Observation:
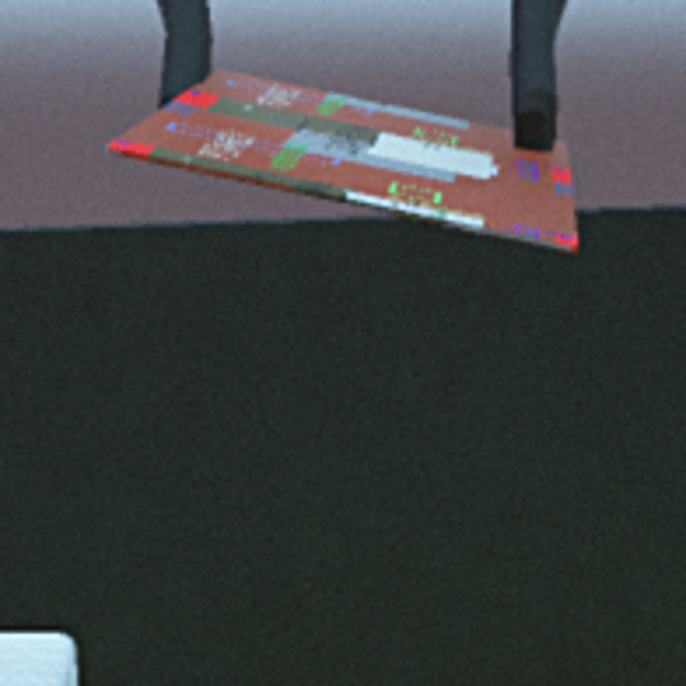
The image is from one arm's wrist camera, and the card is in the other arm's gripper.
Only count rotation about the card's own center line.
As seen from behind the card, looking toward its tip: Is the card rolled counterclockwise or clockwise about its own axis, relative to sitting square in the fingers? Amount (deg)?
12 deg counterclockwise
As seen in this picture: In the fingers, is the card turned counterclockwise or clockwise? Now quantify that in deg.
12 deg clockwise
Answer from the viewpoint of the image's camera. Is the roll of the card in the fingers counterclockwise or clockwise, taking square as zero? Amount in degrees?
12 deg clockwise
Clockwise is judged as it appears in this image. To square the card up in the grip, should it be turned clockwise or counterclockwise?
counterclockwise
